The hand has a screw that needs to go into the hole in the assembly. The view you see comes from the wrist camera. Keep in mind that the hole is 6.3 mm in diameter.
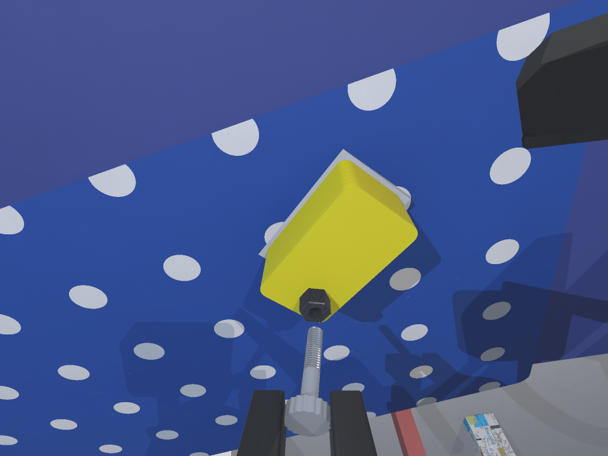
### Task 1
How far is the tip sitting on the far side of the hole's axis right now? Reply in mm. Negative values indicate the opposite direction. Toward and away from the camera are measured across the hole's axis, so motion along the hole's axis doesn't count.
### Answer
0.7
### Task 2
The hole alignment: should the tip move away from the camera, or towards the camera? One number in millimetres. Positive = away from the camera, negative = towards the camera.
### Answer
-0.7
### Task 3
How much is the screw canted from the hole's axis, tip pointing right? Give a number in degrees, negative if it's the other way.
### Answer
5
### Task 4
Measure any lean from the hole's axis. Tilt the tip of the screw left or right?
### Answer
Left
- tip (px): (315, 331)
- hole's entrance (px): (315, 313)
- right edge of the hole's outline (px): (322, 312)
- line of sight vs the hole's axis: 47 degrees
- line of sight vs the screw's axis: 49 degrees
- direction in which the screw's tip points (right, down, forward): [0.11, -0.51, 0.85]
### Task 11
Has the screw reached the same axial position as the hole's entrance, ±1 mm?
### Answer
no
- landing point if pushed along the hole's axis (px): (315, 314)
